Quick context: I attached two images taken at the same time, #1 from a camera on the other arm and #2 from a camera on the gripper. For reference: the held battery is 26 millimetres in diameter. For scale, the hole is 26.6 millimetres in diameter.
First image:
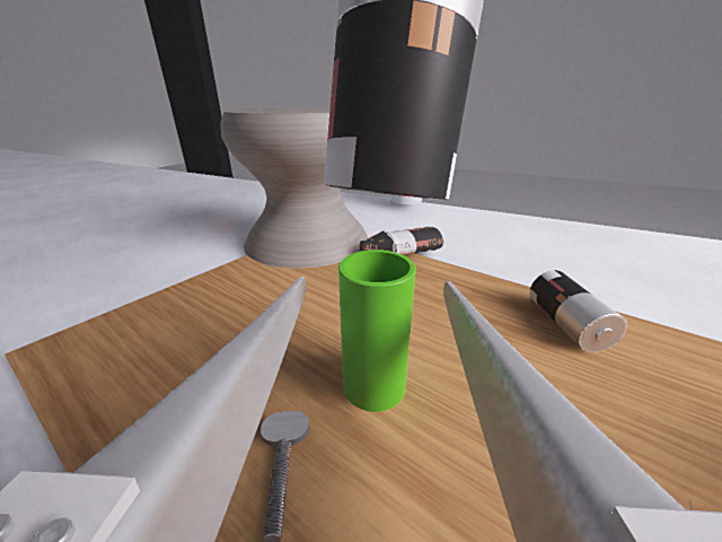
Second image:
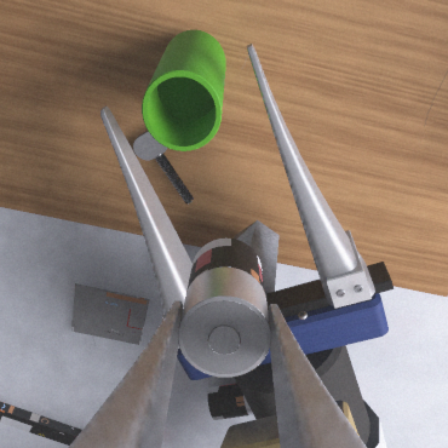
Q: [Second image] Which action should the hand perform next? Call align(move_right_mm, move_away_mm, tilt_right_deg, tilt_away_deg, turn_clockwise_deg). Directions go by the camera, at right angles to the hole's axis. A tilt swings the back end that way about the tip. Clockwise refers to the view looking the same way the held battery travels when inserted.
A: align(-24.2, -40.9, 2, 15, 0)
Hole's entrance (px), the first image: (376, 265)
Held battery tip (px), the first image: (385, 193)
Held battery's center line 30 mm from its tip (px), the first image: (406, 30)
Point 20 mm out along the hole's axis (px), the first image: (378, 217)
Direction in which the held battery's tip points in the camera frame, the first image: [-0.11, 0.96, 0.25]
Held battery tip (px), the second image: (226, 271)
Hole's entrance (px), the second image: (181, 113)
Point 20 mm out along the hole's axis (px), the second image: (176, 133)
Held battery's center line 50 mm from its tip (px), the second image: (224, 338)
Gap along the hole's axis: 41.6 mm
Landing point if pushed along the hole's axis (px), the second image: (228, 213)
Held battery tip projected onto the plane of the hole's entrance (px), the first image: (380, 346)

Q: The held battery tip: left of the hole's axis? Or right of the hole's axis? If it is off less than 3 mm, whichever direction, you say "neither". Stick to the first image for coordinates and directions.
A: neither

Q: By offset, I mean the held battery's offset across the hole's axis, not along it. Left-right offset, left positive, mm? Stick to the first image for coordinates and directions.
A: -1.8 mm

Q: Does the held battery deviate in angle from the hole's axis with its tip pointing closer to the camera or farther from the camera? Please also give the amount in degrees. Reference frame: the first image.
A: Closer, 14°

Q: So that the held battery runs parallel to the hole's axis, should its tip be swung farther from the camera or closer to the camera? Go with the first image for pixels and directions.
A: Farther
